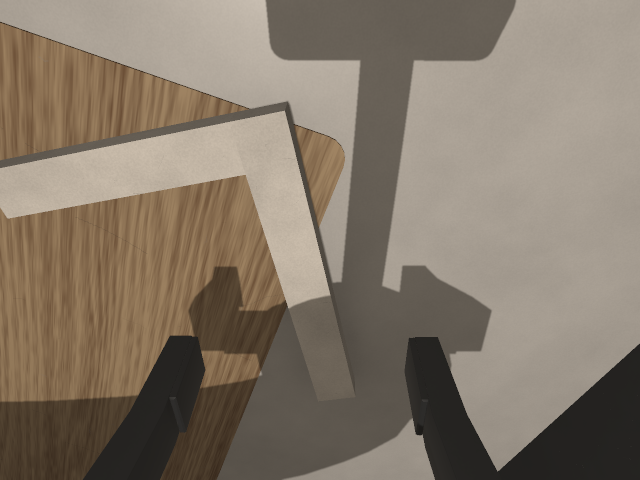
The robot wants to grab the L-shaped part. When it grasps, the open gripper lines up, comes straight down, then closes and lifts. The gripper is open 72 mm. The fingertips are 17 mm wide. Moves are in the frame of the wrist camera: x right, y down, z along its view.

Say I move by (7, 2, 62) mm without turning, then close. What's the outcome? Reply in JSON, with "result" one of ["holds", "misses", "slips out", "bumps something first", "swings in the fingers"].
{"result": "holds"}
